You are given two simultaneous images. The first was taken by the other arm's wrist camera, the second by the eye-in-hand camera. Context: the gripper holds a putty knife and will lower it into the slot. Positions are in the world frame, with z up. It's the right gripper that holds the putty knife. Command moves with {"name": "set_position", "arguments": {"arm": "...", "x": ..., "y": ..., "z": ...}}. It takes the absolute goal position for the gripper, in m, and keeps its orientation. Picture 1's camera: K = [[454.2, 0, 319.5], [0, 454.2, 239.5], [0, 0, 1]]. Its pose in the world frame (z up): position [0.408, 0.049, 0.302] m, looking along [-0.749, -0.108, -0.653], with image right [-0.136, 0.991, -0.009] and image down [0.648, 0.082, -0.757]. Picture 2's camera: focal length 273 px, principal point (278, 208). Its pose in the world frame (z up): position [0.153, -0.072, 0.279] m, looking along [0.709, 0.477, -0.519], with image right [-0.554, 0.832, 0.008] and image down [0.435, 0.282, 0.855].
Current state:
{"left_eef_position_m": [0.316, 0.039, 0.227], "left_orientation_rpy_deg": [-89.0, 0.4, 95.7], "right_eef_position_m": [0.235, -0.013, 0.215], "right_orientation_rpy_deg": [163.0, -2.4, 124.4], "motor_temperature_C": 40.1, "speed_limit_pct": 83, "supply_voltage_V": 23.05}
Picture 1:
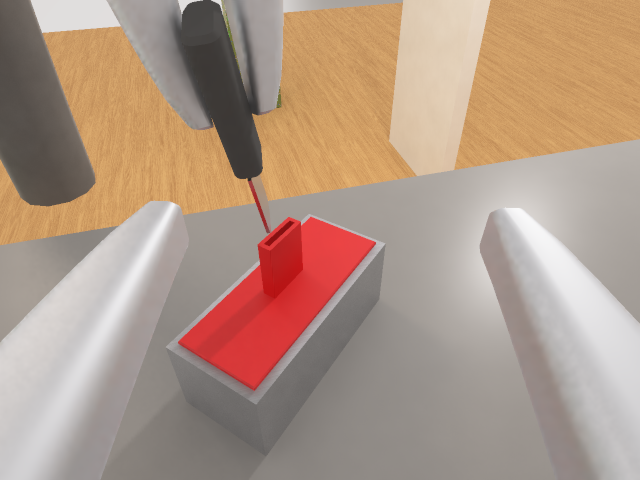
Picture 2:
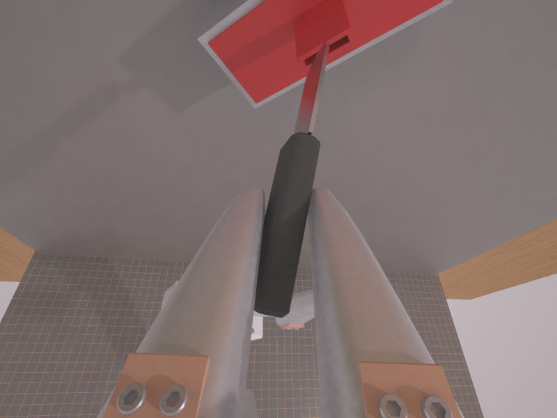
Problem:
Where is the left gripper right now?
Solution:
[0.316, 0.039, 0.227]
